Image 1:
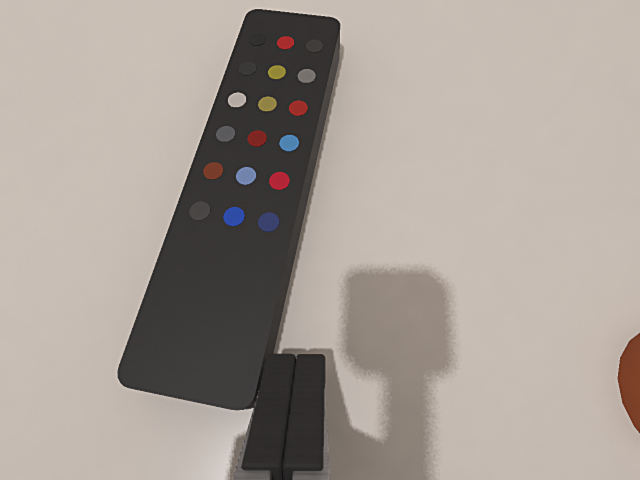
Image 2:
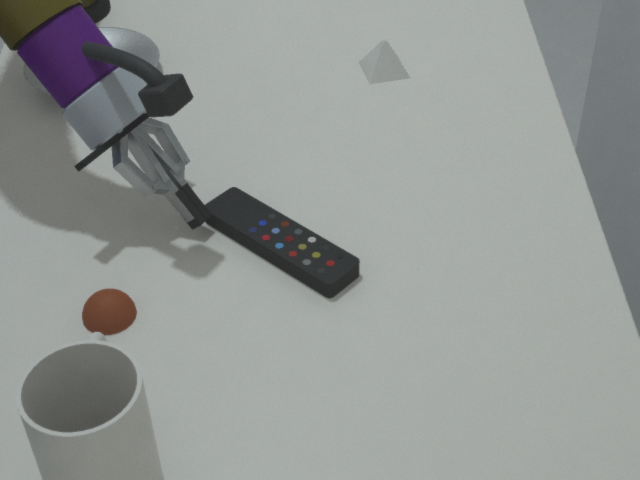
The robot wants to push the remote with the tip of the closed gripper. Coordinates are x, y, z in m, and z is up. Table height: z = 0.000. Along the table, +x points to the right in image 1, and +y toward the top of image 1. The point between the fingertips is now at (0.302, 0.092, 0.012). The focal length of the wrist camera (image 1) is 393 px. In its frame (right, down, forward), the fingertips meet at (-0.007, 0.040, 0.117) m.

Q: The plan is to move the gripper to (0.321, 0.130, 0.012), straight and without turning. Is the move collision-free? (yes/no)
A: yes

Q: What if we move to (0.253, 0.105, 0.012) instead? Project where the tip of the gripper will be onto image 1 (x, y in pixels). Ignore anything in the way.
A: (141, 332)

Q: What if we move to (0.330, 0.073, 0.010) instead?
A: (396, 450)
